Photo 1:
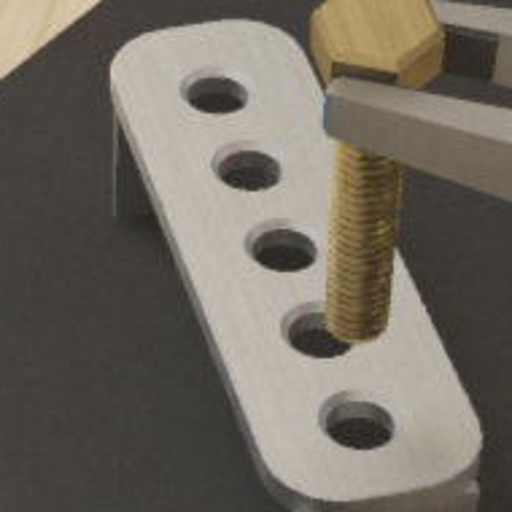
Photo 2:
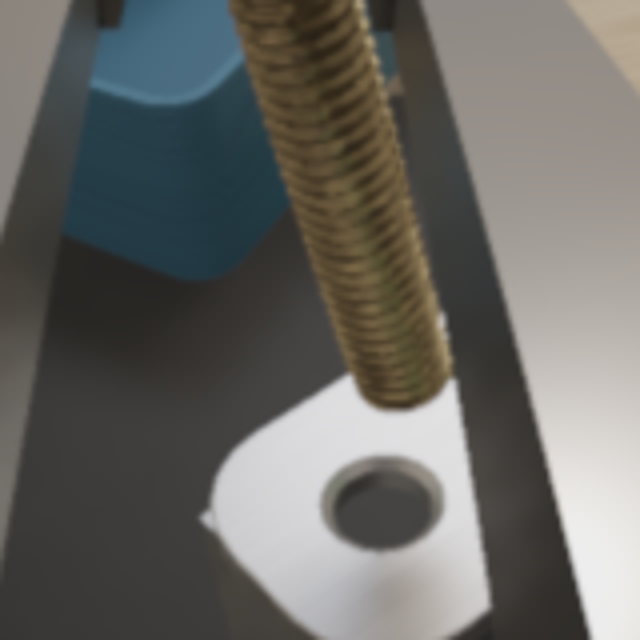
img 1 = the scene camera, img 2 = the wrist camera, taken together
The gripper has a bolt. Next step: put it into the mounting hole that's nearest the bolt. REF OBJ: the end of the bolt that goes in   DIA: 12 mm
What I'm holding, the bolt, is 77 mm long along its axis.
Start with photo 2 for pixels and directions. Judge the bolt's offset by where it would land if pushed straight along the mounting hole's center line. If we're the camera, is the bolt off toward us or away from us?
away from us
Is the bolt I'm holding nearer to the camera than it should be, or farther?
It's farther than it should be.
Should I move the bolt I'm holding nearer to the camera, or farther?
I should move it nearer.
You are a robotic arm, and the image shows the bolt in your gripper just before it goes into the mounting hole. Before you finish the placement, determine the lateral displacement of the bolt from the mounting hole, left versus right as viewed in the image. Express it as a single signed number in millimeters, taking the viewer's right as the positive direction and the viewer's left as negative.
+3.1 mm
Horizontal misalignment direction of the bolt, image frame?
right
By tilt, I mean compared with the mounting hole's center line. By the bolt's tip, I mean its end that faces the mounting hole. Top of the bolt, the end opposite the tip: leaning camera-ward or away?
Camera-ward
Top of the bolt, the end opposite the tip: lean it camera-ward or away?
Away
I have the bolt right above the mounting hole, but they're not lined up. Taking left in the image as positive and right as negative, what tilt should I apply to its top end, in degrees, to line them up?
-9°
